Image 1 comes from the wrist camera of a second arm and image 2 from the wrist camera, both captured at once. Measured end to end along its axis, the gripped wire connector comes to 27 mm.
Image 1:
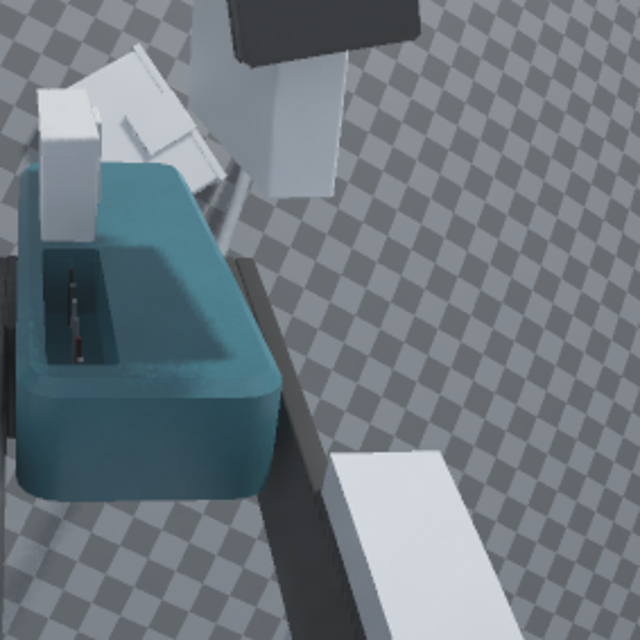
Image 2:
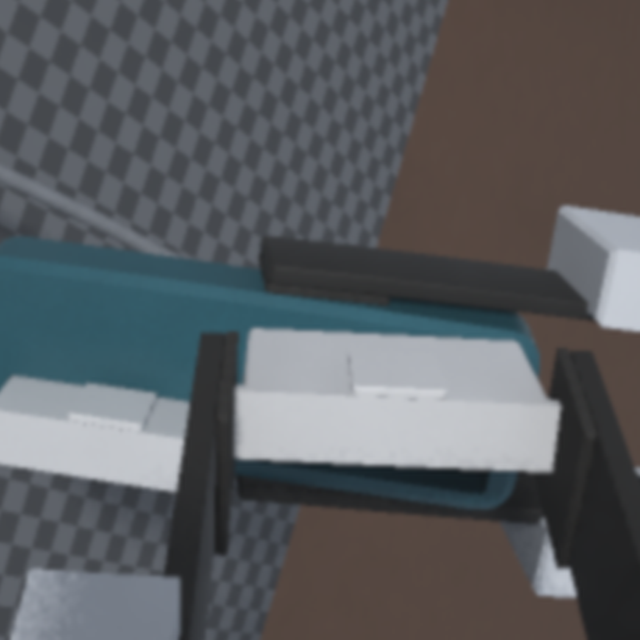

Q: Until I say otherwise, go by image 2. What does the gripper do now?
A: Tilt the gripped wire connector's rear end 3 degrees left, pivoting on its leading end. Roll it 5 degrees clockwise, as seen from its rear end. Move the gripped wire connector 2 mm left and 23 mm to the far side. Then guide it straight in.
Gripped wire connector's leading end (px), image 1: [252, 147]
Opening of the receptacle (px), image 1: [75, 299]
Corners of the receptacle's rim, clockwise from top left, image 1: [41, 249], [98, 249], [120, 365], [46, 365]
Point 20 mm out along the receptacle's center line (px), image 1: [78, 156]
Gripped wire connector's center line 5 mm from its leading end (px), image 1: [255, 110]
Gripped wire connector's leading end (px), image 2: [383, 362]
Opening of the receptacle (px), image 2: [374, 454]
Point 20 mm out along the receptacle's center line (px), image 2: [374, 506]
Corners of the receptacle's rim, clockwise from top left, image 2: [260, 412], [495, 448], [485, 495], [254, 461]
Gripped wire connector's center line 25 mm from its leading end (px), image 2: [396, 427]
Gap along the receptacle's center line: 21 mm
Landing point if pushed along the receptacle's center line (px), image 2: [382, 320]
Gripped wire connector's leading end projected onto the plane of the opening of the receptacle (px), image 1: [240, 293]
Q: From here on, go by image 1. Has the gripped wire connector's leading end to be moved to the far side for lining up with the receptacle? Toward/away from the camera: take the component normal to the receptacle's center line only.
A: No
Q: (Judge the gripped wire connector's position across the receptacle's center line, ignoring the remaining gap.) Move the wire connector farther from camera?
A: No
